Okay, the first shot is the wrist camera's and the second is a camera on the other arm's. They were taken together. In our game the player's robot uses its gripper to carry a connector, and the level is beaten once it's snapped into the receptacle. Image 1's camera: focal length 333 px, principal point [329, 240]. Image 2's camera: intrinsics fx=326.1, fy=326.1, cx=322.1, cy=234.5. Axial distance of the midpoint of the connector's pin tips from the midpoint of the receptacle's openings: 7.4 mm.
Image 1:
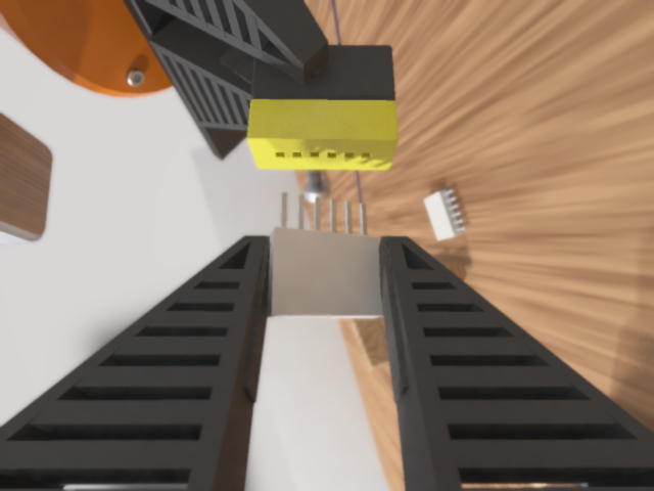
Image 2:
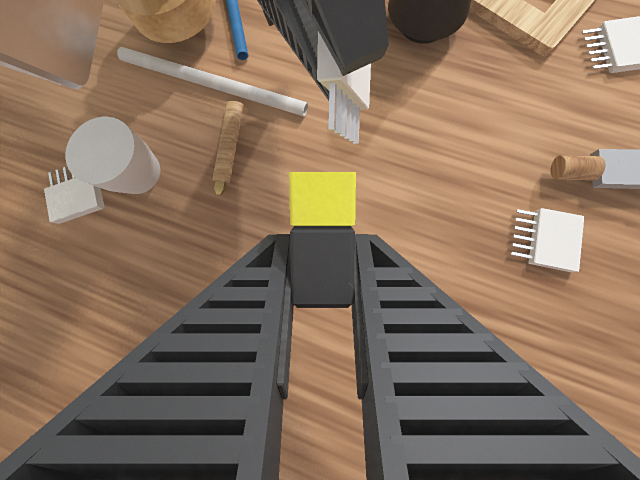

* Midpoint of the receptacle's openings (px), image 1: [323, 155]
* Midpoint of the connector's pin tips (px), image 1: [325, 198]
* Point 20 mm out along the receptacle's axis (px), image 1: [322, 250]
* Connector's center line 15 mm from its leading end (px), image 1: [326, 269]
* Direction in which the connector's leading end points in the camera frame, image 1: [-0.02, -0.96, 0.28]
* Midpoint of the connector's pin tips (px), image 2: [345, 137]
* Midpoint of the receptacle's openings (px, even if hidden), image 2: [322, 174]
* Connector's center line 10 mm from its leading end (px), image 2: [347, 86]
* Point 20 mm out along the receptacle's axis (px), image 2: [322, 72]
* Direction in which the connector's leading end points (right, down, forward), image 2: [-0.02, 0.99, 0.14]
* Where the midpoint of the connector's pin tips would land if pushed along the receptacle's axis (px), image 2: [345, 174]
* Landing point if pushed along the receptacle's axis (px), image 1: [325, 167]
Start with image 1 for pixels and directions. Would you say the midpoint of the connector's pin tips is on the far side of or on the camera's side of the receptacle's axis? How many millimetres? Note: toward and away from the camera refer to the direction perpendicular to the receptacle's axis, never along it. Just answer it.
4.7 mm to the far side
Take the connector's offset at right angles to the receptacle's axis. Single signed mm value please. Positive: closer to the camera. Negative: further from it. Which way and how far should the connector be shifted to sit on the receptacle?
4.7
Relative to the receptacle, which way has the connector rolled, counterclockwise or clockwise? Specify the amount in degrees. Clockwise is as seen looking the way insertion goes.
20° clockwise
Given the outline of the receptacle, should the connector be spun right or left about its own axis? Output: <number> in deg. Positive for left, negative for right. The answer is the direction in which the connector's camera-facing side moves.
20
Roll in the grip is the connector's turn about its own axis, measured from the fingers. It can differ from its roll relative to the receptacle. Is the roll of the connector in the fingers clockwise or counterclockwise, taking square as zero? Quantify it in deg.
20° clockwise
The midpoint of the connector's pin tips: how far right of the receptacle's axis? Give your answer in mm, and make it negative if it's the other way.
0.4
